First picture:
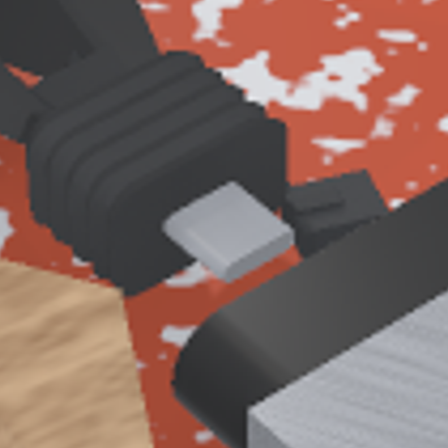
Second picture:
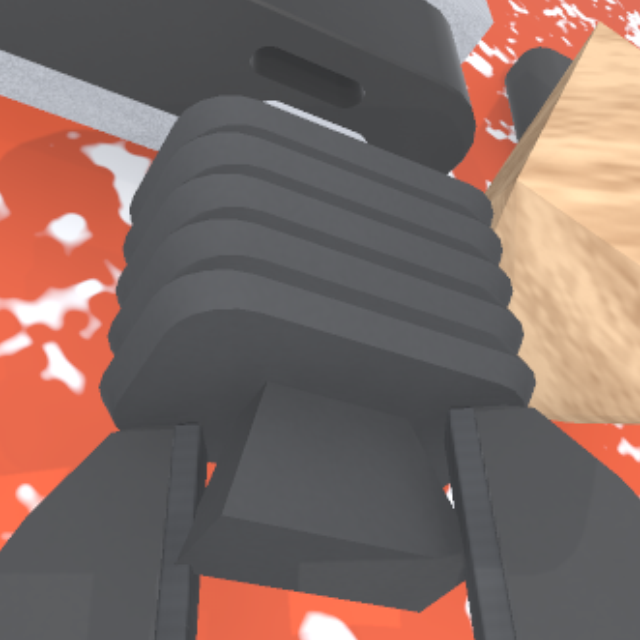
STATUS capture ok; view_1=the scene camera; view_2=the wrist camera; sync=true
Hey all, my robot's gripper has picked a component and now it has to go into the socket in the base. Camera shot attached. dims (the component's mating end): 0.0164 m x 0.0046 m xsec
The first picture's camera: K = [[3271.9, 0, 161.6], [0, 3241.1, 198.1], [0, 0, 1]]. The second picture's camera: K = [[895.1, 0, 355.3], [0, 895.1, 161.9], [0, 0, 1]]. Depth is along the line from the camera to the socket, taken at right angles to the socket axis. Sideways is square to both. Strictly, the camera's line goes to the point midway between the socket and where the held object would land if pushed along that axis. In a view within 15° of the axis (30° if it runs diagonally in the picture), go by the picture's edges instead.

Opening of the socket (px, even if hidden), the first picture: (301, 292)
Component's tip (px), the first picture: (259, 257)
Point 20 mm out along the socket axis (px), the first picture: (226, 229)
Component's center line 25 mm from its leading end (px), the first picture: (168, 180)
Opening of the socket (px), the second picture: (308, 78)
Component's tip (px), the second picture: (311, 129)
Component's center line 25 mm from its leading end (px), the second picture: (317, 278)
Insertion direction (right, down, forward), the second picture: [-0.07, -0.67, 0.74]
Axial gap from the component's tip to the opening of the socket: 11.0 mm
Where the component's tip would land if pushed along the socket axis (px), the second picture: (308, 78)
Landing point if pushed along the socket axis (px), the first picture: (301, 292)
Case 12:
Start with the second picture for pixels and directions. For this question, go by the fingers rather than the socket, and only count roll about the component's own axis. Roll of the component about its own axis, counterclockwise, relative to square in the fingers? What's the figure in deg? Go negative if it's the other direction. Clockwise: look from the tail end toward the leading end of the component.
-30.2
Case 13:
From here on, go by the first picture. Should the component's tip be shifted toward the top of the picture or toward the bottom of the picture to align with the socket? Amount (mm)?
0.0 mm
